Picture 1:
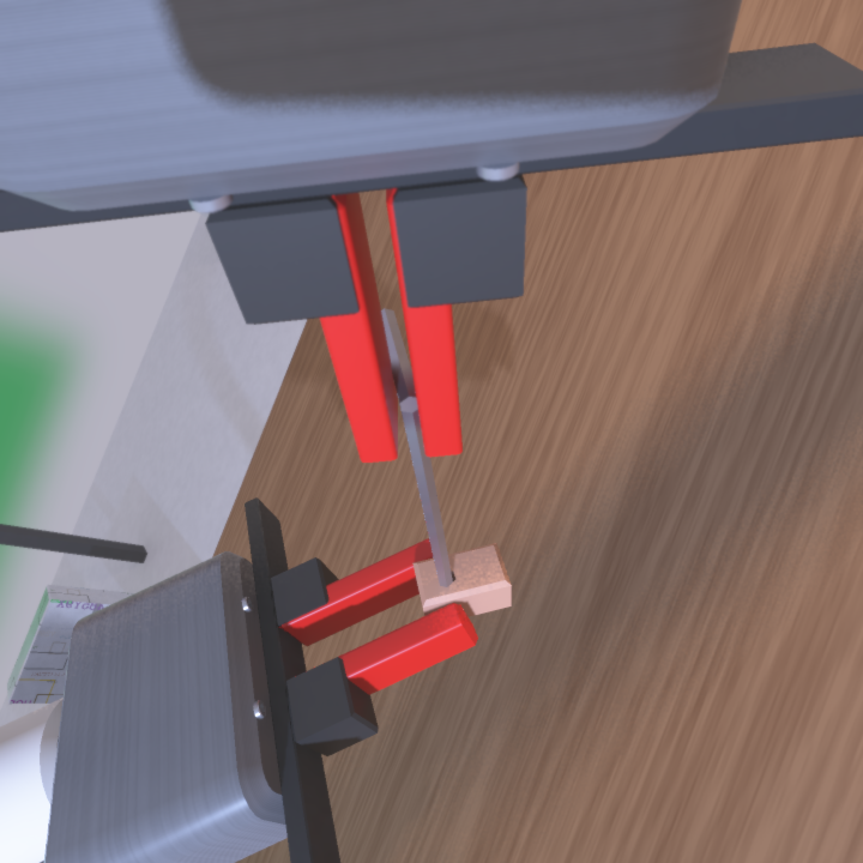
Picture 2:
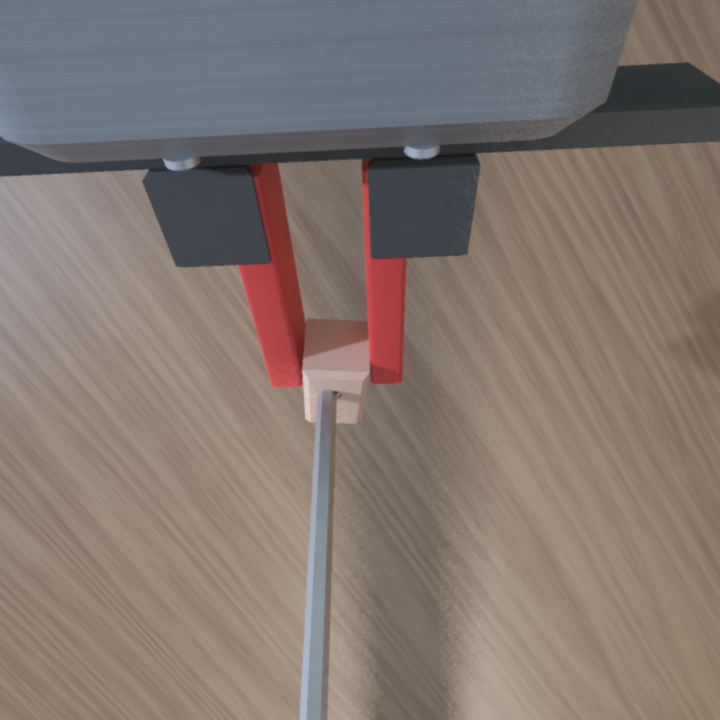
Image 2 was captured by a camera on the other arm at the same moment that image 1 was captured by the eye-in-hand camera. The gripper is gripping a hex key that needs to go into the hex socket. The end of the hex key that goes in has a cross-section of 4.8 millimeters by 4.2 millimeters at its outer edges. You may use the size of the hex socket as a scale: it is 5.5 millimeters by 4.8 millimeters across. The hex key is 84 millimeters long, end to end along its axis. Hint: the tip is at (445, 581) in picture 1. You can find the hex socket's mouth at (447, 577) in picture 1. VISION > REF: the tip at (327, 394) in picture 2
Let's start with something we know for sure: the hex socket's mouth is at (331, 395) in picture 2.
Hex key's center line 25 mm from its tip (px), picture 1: (437, 539)
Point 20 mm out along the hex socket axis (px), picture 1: (442, 544)
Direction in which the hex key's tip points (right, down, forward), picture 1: [0.12, 0.67, 0.74]
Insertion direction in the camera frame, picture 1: [0.09, 0.67, 0.74]
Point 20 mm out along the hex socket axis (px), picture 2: (328, 475)
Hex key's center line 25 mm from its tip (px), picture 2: (322, 496)
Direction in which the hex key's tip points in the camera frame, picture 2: [0.00, -0.84, 0.54]
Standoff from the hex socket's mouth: 0.2 mm
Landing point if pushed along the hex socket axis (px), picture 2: (327, 393)
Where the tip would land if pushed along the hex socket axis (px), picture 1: (445, 581)

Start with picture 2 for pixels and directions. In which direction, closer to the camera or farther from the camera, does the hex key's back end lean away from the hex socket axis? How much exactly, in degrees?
1° closer

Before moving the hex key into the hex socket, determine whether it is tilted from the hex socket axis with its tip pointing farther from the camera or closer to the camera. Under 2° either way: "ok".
ok

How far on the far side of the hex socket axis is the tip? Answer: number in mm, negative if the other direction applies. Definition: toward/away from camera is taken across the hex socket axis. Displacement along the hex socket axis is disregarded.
-0.9

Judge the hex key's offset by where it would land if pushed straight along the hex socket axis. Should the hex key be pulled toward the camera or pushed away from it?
pushed

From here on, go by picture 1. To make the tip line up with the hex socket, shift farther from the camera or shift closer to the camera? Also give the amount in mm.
1.2 mm farther

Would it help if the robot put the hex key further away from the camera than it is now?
Yes
